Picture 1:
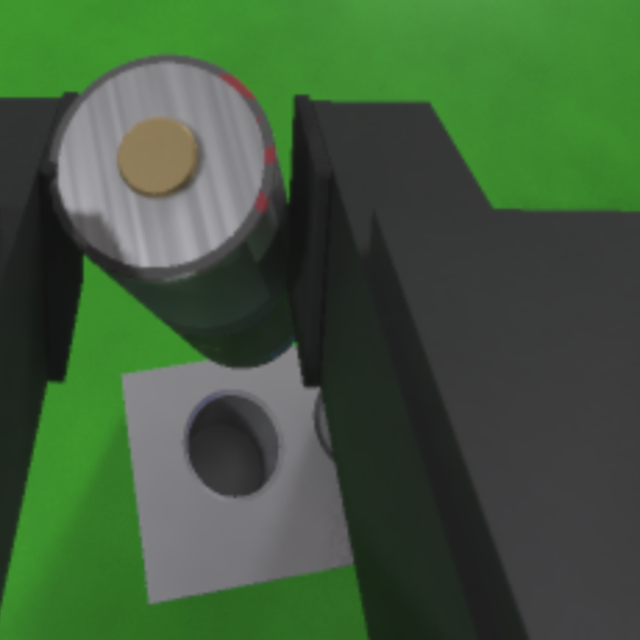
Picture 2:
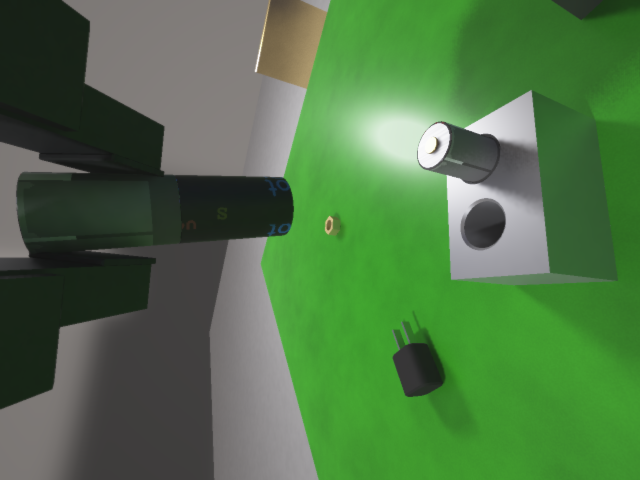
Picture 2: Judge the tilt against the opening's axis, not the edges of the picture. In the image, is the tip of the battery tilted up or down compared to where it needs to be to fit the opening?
up
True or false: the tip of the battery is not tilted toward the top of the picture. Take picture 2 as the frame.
False
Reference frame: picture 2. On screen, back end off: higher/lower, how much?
Lower, 10°
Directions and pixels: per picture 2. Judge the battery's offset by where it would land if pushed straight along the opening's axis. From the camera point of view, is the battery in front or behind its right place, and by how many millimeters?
Behind, 7.3 mm
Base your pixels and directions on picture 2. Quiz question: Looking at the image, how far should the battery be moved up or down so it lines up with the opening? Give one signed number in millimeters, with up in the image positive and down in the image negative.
+7.0 mm
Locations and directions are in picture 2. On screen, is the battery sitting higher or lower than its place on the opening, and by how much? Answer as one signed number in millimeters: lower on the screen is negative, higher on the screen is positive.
-7.0 mm
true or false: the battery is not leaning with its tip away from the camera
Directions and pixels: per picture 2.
false
